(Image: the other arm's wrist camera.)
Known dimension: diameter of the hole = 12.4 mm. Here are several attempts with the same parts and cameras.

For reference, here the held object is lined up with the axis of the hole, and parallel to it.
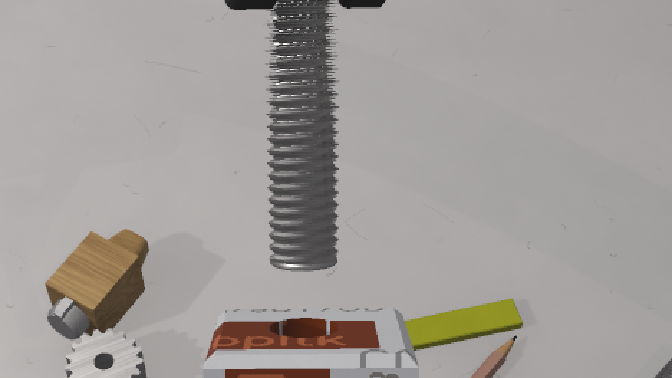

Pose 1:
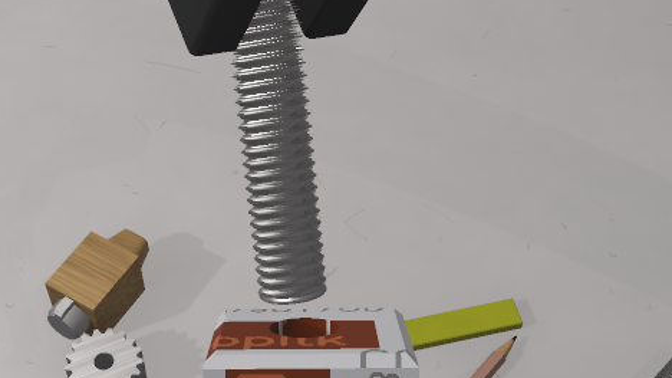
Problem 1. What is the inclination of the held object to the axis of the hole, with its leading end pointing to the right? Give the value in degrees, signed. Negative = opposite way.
5
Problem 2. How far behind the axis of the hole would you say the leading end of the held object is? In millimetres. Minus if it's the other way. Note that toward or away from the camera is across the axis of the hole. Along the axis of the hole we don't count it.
-1.2
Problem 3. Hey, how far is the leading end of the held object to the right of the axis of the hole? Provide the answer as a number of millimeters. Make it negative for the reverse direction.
-1.9
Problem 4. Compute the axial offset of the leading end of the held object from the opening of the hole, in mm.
6.2 mm

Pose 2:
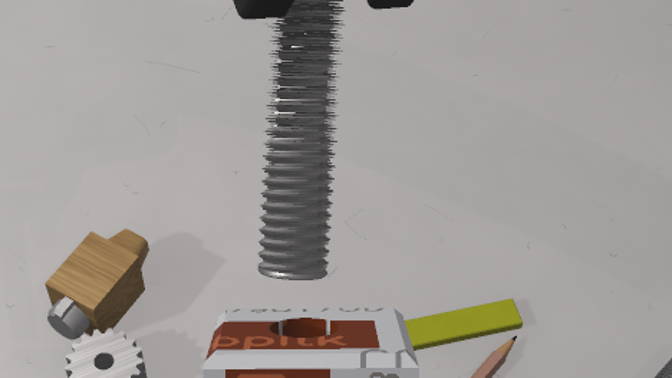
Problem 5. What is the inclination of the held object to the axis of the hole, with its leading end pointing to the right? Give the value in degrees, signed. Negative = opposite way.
-4
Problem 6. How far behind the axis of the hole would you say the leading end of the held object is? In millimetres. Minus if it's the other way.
-4.6
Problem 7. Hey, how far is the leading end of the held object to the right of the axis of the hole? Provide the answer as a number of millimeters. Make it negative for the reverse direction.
-1.9
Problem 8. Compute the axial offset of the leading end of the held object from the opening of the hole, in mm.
10.6 mm

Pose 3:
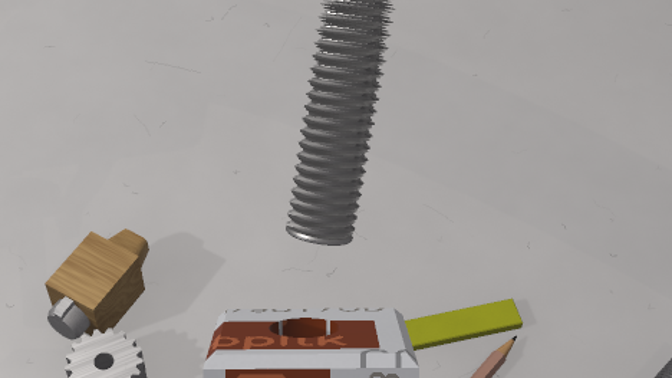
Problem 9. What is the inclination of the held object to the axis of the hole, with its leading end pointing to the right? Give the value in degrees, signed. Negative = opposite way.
-10
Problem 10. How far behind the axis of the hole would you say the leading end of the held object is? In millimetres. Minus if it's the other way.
1.3
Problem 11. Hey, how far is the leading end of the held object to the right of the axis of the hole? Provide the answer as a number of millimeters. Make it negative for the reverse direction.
2.6
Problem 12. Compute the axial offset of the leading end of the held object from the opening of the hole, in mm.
15.8 mm

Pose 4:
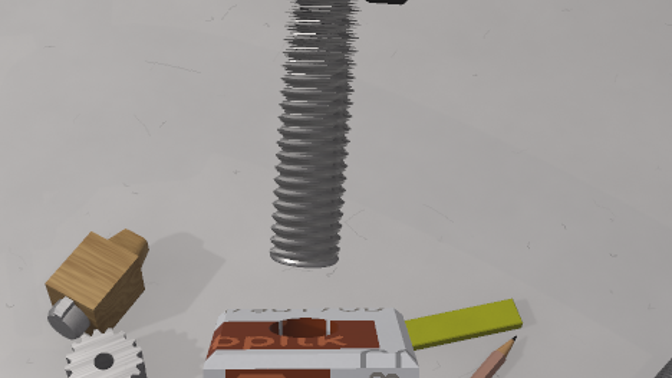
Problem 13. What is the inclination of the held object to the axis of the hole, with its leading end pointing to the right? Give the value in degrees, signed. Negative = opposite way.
-5
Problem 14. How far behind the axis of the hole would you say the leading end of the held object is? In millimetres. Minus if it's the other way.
-3.0
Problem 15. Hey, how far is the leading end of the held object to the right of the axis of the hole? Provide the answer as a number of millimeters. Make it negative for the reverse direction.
0.0
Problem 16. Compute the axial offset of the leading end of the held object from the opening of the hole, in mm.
12.7 mm

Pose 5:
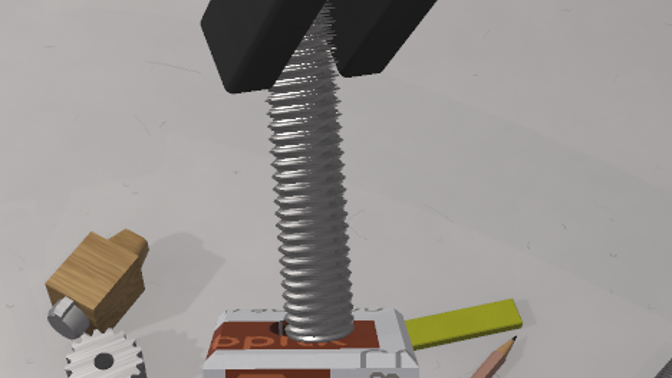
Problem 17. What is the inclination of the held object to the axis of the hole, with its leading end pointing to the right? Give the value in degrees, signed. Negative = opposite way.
4
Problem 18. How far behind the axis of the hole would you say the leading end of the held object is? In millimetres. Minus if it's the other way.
-4.9
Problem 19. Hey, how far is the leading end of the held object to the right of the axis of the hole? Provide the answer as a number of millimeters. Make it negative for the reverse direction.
2.7
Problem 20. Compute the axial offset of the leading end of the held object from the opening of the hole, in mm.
0.6 mm
